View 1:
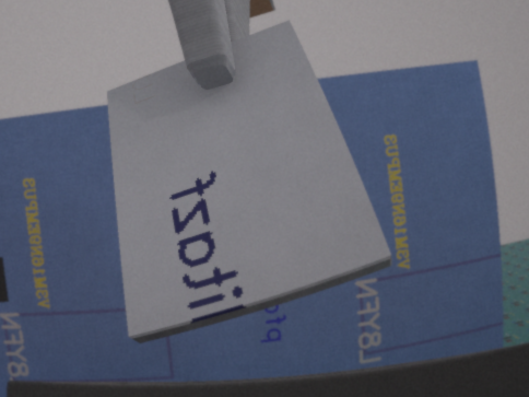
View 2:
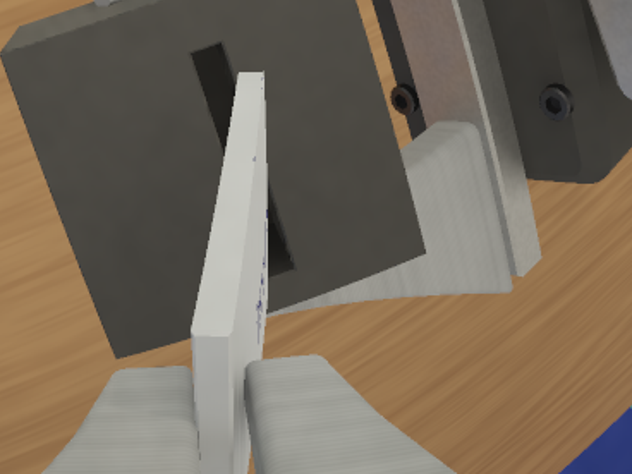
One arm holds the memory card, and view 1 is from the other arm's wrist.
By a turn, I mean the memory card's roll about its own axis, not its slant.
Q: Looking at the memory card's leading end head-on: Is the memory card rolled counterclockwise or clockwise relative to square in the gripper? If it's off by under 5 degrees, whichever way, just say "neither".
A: neither

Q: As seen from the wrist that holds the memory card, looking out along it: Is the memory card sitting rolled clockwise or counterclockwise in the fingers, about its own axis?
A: counterclockwise

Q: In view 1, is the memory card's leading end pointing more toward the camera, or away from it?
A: toward

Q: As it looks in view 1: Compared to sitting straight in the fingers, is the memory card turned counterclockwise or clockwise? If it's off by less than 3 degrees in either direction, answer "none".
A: none

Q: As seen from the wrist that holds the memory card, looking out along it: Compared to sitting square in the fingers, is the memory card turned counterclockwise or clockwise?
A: counterclockwise
